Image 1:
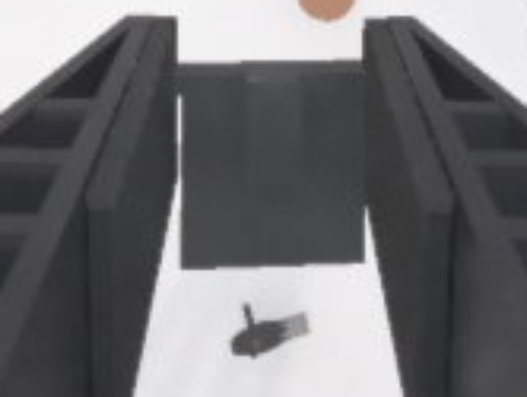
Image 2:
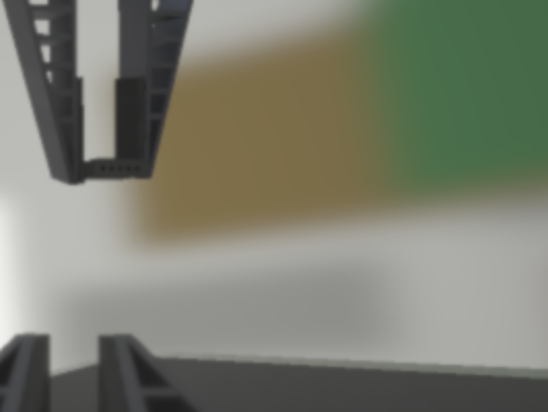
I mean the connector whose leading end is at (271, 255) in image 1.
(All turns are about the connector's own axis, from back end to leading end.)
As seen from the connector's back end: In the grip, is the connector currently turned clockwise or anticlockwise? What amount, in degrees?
Anticlockwise, 4°
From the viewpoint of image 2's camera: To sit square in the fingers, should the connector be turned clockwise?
No
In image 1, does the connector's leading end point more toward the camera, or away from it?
Away
